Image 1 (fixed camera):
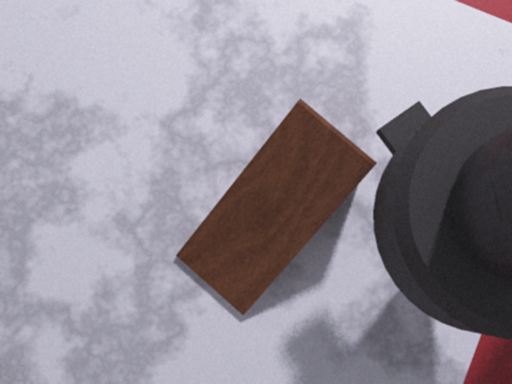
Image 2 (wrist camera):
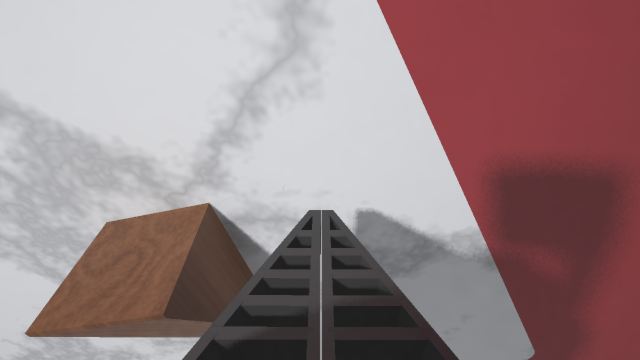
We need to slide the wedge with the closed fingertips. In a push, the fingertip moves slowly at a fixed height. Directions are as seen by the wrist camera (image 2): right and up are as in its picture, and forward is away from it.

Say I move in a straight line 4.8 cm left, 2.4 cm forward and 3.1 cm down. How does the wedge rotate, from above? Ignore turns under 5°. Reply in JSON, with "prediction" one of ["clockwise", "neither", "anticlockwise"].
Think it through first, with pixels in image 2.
The push goes from [321, 229] to [196, 300].
In image 2, it goes mostly left.
The center of mass is at [183, 293]. Projected to the push's height, it's at [176, 310].
The push's line passes through the center of mass.
Pushing left, through the center of mass, slides it with almost no turn.
Answer: {"prediction": "neither"}
